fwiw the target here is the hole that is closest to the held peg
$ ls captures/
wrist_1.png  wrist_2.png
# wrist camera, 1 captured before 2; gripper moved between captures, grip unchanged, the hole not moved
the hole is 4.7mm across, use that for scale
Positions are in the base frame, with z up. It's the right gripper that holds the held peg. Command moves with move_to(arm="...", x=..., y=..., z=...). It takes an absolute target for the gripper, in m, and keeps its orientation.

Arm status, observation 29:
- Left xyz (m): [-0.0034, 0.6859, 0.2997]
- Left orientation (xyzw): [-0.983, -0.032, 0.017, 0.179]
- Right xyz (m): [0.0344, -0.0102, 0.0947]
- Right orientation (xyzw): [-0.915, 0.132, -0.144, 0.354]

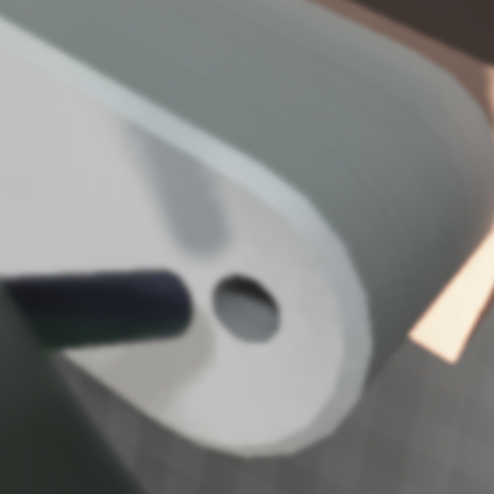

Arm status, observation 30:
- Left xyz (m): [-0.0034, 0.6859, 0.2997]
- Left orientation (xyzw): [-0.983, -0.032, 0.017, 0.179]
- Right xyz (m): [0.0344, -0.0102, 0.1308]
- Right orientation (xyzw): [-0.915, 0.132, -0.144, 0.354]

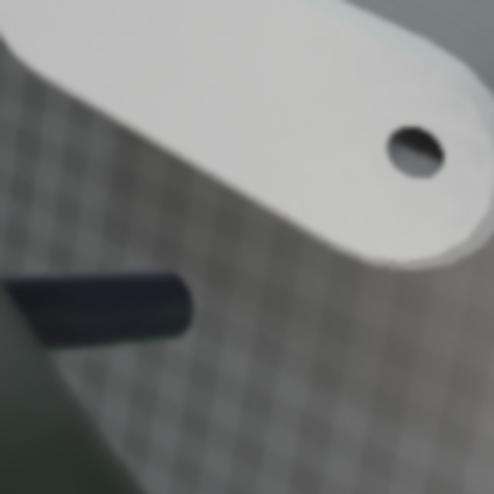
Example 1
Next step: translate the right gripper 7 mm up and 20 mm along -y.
move_to(arm="right", x=0.0344, y=-0.0302, z=0.1378)
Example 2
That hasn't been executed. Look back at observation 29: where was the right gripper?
[0.0344, -0.0102, 0.0947]
